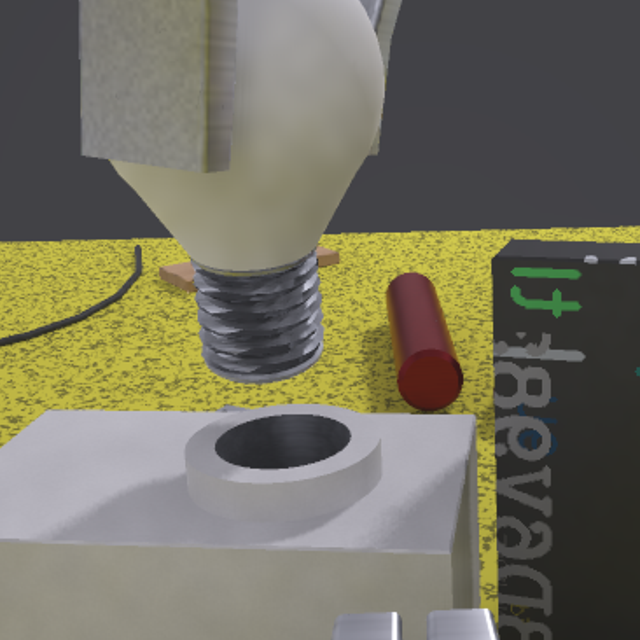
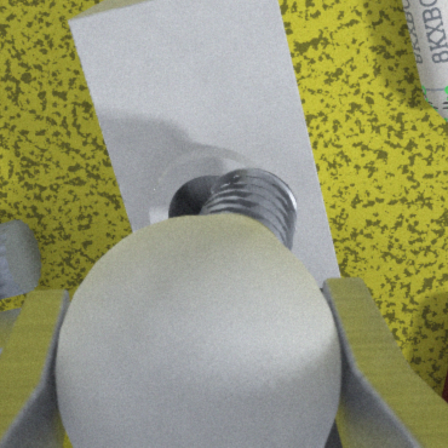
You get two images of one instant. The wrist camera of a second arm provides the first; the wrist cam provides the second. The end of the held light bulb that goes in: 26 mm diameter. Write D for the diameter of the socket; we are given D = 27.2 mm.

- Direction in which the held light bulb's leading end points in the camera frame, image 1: [0.01, 0.89, 0.45]
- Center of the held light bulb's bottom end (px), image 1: (264, 354)
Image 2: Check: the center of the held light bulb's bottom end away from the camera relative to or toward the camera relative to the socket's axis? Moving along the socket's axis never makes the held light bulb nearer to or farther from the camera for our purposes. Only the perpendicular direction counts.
Toward
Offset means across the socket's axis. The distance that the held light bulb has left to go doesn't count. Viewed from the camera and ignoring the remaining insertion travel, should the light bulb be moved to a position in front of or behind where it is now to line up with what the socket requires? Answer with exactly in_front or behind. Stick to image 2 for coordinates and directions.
behind
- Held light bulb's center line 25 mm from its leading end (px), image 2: (234, 258)
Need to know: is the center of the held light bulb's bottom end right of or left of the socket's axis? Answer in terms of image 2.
Right
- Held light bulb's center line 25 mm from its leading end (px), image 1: (253, 246)
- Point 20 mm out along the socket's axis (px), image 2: (208, 249)
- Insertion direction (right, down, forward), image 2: [0.07, -0.25, 0.97]
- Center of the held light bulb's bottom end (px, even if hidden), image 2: (253, 206)
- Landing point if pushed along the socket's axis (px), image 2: (253, 187)
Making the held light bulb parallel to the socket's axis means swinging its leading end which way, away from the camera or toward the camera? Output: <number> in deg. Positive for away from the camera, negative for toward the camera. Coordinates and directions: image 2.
6
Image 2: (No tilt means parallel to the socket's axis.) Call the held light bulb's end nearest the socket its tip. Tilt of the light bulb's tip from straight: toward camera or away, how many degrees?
Toward, 6°
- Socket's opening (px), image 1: (283, 439)
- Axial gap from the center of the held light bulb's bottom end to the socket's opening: 13.2 mm
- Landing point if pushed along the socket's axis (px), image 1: (269, 412)
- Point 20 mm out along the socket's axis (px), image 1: (276, 345)
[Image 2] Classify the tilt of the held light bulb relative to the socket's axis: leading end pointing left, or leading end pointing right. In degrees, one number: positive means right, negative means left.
10
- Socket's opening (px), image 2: (212, 216)
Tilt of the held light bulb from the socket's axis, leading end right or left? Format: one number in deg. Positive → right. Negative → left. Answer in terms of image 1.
1
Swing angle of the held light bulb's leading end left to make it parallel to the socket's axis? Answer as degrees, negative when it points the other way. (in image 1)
1
